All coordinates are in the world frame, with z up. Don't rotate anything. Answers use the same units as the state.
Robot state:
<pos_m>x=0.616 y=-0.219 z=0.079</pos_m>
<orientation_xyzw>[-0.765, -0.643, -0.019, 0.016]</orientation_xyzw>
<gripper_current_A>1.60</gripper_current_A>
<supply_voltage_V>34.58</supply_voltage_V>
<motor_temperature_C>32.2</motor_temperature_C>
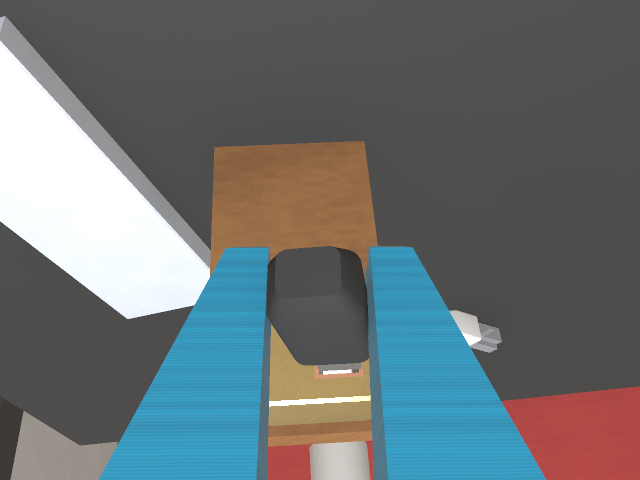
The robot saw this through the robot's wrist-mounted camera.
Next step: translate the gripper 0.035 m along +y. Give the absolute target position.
x=0.616 y=-0.184 z=0.079
